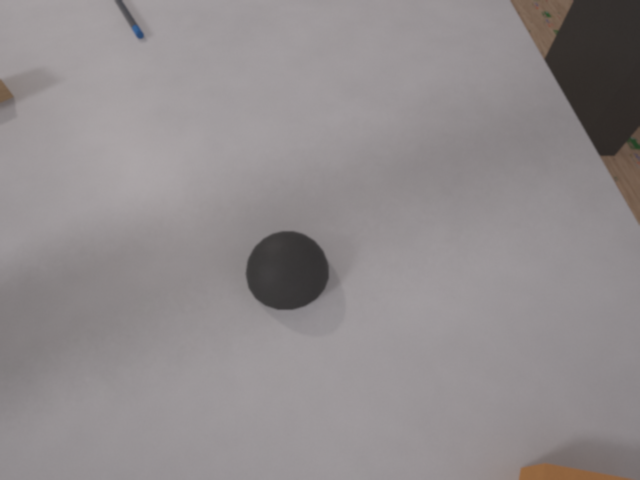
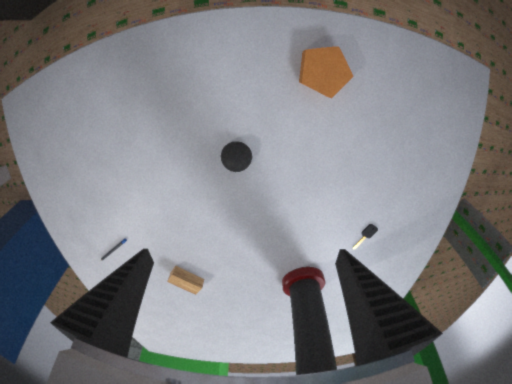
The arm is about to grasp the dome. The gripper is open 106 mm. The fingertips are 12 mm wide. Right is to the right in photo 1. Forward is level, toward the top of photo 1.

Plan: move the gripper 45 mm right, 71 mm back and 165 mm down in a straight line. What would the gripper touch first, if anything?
Nothing
